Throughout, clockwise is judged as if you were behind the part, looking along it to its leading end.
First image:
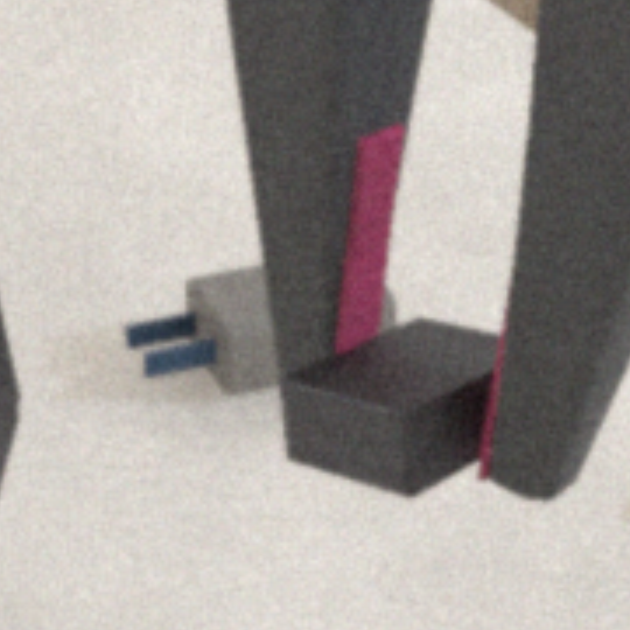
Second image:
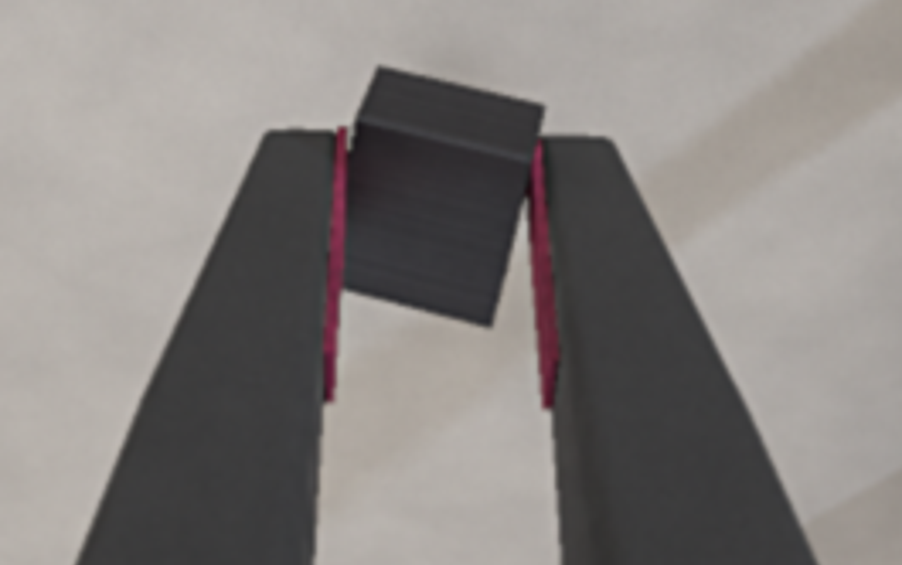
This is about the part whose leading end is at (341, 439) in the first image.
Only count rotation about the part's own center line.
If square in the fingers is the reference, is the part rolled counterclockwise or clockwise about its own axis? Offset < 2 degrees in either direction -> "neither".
Clockwise
